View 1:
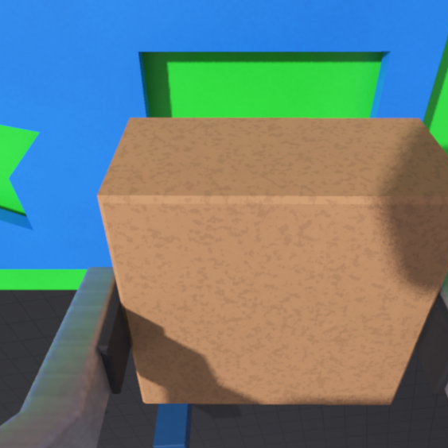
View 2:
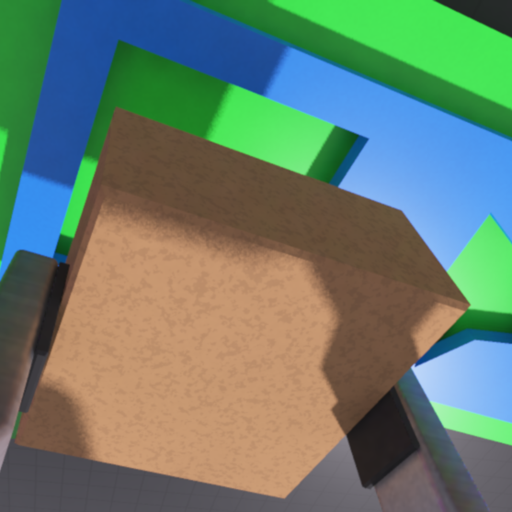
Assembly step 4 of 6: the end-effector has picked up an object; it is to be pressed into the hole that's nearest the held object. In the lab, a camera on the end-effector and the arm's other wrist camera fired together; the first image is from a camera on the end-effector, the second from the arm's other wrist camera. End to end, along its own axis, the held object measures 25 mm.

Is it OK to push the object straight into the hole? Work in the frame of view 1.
Yes. It's lined up and straight, so push it straight in.

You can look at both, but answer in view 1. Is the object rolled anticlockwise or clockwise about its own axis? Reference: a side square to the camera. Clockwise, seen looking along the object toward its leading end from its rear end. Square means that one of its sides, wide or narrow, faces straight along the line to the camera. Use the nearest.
clockwise
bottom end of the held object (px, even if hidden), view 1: [266, 228]
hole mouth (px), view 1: [259, 162]
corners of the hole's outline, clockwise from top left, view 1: [138, 51], [390, 51], [348, 244], [162, 244]
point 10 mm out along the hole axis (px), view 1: [261, 184]
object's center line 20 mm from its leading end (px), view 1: [273, 302]
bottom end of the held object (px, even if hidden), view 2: [205, 277]
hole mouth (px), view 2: [197, 205]
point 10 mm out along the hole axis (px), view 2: [200, 230]
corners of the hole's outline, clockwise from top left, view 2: [118, 39], [369, 138], [251, 320], [50, 263]
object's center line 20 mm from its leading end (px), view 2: [214, 360]
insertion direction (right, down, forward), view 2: [-0.01, -0.61, 0.80]
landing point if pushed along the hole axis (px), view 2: [197, 204]
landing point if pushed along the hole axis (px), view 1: [259, 163]

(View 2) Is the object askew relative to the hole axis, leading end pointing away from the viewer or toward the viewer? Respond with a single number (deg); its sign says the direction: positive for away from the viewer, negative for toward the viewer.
0
